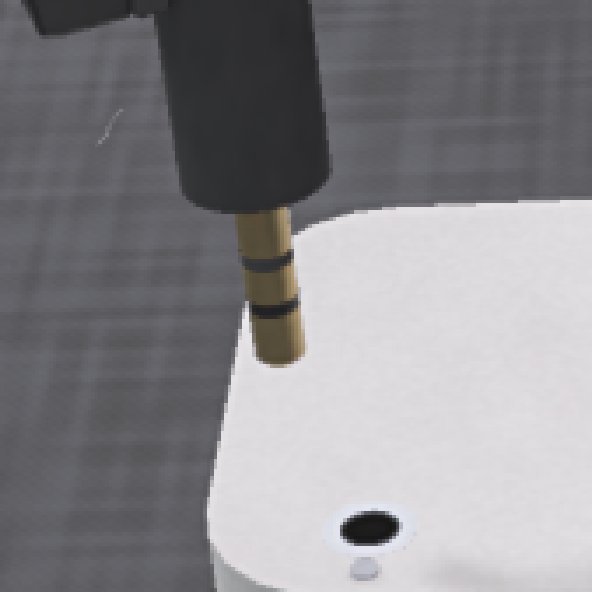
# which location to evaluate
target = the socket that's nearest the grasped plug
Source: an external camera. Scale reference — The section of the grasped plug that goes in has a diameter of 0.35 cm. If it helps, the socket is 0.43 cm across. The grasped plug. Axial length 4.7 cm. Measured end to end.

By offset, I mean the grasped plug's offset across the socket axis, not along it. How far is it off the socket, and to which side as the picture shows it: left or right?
4.6 mm to the left

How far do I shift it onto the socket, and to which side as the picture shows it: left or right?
4.6 mm to the right

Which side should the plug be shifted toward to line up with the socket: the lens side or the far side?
the lens side

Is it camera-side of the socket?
No.
